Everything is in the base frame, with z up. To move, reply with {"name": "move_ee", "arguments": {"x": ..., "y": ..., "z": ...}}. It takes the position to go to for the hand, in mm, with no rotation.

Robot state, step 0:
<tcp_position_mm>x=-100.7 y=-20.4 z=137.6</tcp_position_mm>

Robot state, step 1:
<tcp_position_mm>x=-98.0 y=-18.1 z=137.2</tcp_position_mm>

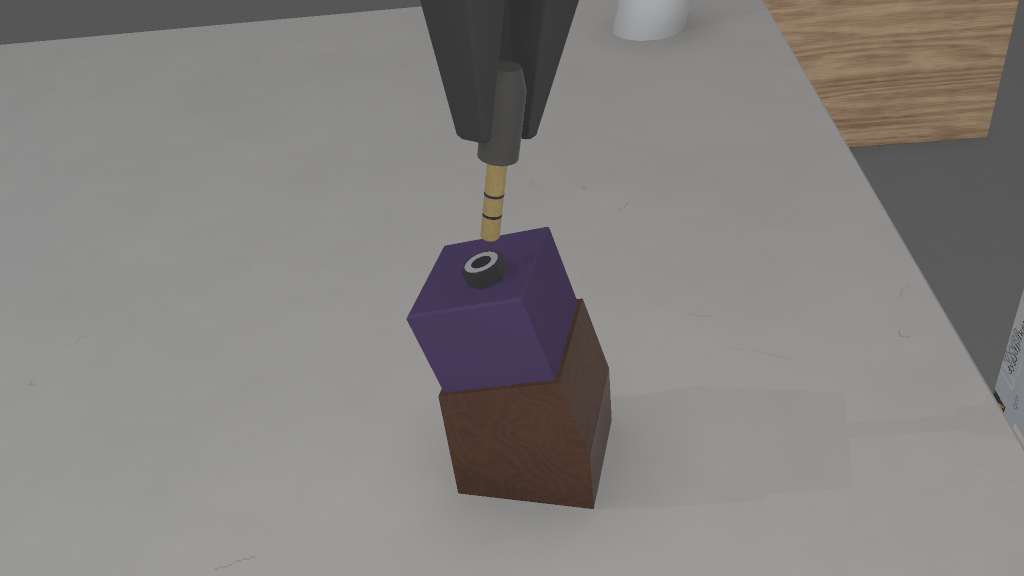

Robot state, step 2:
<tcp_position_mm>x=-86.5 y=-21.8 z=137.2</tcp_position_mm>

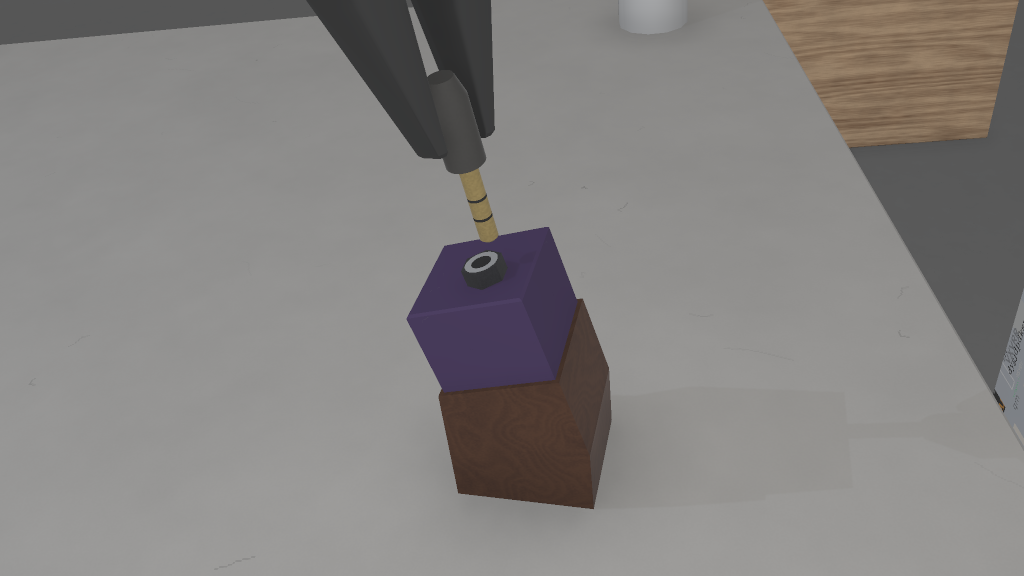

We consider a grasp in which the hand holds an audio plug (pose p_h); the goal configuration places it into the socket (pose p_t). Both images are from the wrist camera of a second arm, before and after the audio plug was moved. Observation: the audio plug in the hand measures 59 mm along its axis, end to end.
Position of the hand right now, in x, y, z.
x=-86.5 y=-21.8 z=137.2

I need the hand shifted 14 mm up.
{"name": "move_ee", "arguments": {"x": -86.5, "y": -21.8, "z": 151.2}}

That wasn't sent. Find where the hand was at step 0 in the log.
x=-100.7 y=-20.4 z=137.6
